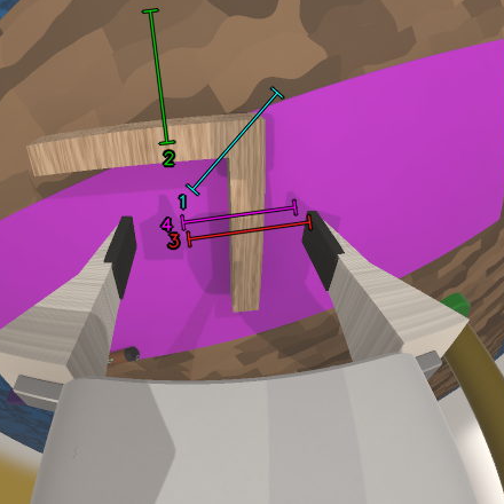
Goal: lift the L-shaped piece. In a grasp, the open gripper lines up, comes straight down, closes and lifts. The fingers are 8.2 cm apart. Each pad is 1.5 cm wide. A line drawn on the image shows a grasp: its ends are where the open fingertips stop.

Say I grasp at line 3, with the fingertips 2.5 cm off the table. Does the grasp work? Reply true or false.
false
